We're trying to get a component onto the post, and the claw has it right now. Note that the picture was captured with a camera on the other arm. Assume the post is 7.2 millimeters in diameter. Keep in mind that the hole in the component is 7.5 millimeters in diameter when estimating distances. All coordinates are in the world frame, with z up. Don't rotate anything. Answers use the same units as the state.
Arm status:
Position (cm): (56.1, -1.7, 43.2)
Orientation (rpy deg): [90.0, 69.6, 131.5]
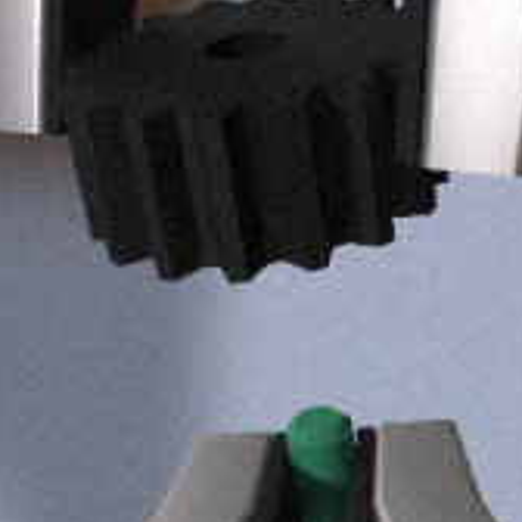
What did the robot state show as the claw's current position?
(56.1, -1.7, 43.2)
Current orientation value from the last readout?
[90.0, 69.6, 131.5]
